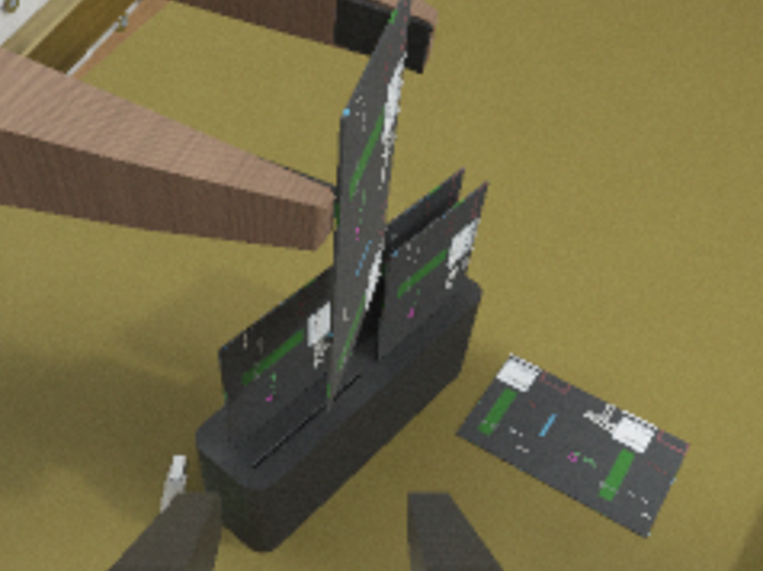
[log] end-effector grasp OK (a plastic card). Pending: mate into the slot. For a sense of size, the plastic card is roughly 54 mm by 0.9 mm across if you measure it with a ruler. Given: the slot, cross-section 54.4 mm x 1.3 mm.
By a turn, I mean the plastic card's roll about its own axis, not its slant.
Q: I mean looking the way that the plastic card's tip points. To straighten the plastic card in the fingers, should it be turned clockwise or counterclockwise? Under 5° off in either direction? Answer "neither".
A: Clockwise
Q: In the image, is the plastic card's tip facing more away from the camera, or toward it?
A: Away
